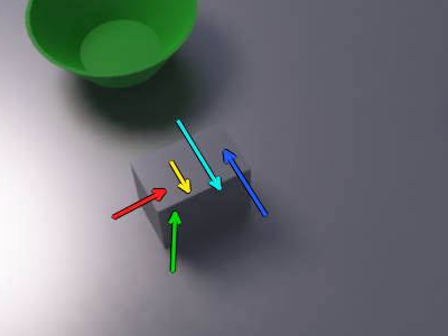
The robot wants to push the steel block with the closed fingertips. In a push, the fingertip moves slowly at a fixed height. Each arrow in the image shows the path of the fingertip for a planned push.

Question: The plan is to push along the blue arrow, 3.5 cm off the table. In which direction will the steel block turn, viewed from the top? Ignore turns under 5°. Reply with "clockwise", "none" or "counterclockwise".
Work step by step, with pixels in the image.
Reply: The push goes from (265, 214) to (225, 151).
In the image, it goes mostly up.
The center of mass is at (192, 186).
The push's line passes right of the center of mass.
Pushing up, right of the center of mass, turns it counterclockwise.
Answer: counterclockwise
